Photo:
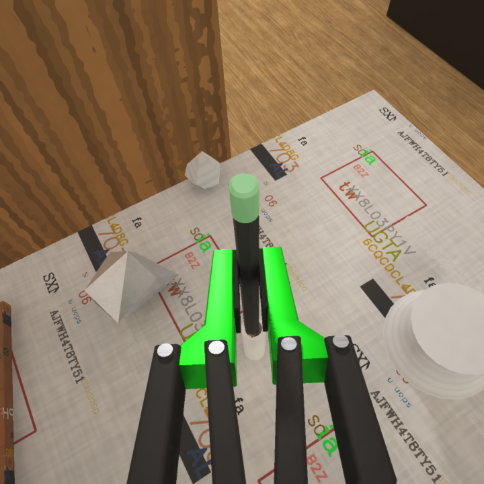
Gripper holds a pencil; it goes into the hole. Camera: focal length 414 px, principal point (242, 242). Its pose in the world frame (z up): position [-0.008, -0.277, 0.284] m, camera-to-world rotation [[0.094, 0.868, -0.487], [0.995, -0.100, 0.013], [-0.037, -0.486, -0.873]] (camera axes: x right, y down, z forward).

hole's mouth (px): (253, 328)
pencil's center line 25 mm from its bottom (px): (251, 323)
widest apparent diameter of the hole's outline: 17 px
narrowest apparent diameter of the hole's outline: 17 px
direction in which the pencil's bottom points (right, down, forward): [0.04, 0.49, 0.87]
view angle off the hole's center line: 17°
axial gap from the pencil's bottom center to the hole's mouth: 0.1 mm
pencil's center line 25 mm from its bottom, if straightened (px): (251, 323)
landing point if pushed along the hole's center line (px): (252, 337)

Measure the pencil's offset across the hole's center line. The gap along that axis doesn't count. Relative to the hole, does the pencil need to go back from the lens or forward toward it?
Back from the lens, 5.3 mm.

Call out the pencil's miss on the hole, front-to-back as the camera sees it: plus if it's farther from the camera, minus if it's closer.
-5.3 mm

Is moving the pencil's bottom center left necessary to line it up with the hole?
no

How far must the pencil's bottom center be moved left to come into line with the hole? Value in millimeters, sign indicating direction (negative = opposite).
-1.0

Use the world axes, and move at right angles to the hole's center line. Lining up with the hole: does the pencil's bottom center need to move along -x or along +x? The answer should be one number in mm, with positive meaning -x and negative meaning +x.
5.3

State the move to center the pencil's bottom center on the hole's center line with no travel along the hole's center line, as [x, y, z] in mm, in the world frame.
[-5.3, 1.3, 0.0]

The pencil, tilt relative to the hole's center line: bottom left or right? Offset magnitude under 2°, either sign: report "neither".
neither

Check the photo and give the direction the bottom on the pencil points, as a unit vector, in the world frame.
[0.00, 0.00, -1.00]
